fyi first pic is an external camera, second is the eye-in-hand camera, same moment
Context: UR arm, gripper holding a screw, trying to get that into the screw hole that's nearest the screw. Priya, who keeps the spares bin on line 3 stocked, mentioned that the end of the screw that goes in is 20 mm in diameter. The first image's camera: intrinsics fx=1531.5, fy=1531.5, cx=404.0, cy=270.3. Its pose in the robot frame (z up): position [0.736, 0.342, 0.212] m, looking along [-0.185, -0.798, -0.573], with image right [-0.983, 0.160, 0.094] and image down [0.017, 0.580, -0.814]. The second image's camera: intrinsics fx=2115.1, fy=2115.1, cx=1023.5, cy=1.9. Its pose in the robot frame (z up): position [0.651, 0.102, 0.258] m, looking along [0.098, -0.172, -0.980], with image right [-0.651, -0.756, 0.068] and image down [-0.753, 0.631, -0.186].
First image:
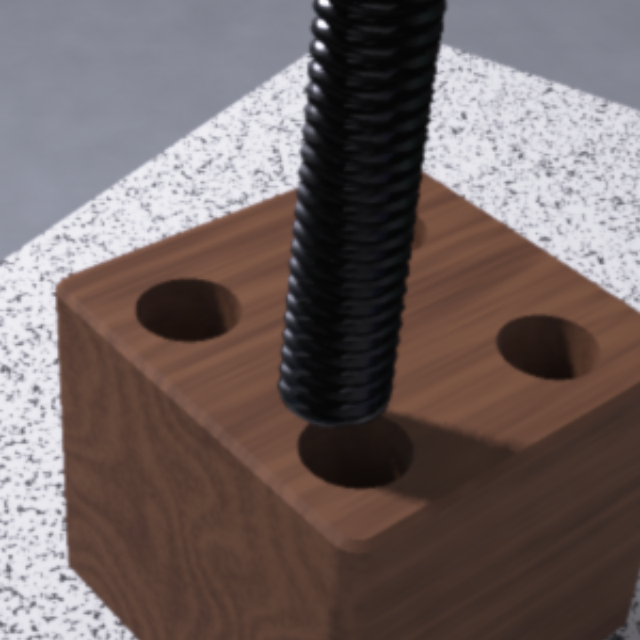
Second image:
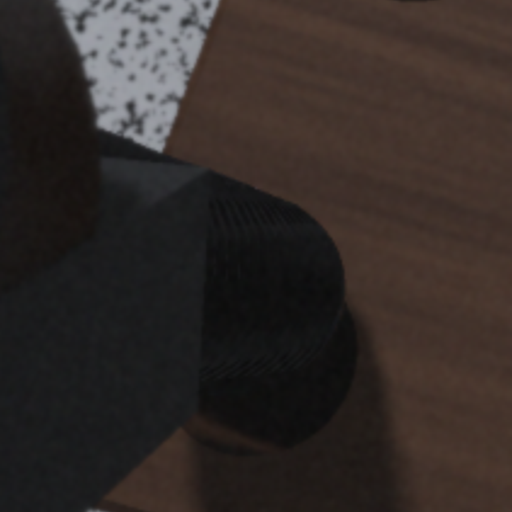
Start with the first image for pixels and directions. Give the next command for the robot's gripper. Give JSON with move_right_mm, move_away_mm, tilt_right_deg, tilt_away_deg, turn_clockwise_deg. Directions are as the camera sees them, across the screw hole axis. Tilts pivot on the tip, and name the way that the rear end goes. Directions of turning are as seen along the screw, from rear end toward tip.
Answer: {"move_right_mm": 4.6, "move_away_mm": -3.8, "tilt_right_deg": -1, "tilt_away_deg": -2, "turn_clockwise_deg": 0}
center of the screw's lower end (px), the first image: (334,394)
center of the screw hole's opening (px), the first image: (355,448)
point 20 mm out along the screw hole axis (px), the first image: (365,358)
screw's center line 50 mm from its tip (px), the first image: (364,140)
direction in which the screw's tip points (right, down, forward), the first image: [-0.12, 0.83, 0.55]
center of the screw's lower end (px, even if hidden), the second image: (247,292)
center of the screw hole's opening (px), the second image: (256,354)
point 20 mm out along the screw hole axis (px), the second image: (194,349)
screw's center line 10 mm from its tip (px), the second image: (219,287)
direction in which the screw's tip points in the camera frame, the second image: [-0.10, 0.18, 0.98]
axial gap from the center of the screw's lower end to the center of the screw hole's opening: 8.4 mm
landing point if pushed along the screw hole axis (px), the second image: (271,297)
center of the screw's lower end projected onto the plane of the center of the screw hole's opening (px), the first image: (331,431)
